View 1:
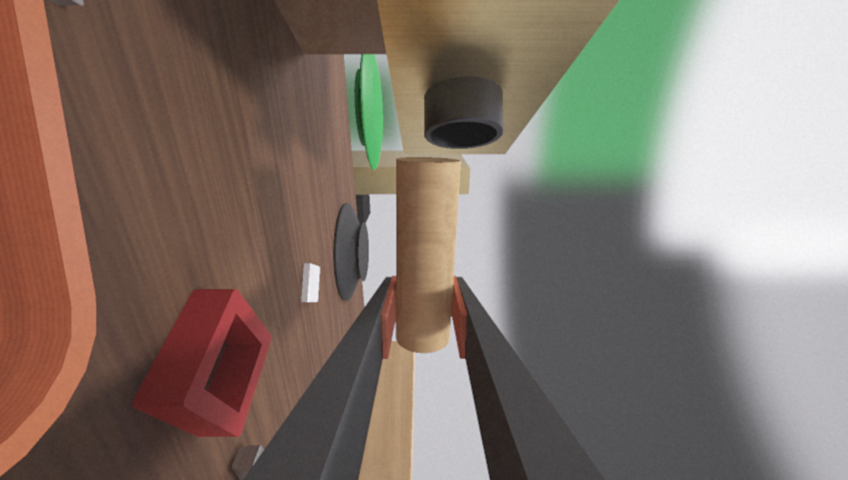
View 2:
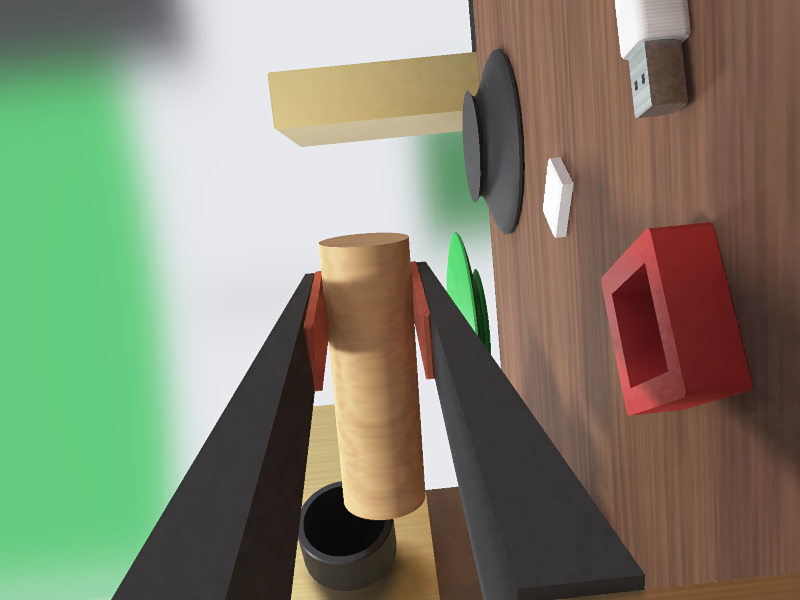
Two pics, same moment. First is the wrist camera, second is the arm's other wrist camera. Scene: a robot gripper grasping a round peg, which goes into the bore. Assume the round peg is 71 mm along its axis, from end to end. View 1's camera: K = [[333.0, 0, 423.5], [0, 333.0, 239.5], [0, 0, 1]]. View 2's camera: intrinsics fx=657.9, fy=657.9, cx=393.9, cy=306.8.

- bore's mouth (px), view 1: (463, 135)
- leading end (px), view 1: (428, 159)
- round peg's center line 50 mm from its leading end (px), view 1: (424, 289)
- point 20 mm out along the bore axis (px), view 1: (463, 192)
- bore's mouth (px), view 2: (344, 519)
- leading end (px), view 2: (384, 496)
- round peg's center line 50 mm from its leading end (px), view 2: (370, 321)
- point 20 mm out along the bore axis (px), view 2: (335, 473)
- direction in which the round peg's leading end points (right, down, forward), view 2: [0.07, 0.97, 0.25]
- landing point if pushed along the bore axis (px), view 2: (387, 516)
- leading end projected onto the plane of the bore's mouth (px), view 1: (428, 135)
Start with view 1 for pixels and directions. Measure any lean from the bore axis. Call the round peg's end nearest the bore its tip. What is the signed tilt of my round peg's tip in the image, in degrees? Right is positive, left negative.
3.1°
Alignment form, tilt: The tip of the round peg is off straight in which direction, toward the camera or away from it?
The tip is off straight by 22.5° toward the camera.
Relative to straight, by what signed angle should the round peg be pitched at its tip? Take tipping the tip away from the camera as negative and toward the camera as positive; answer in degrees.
-22.5°
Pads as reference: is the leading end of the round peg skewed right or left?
right
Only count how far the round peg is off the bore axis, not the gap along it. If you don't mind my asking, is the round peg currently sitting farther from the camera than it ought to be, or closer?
closer
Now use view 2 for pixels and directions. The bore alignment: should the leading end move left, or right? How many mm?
left, 12.1 mm
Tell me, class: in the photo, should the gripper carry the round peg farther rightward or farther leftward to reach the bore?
It should carry it farther leftward.
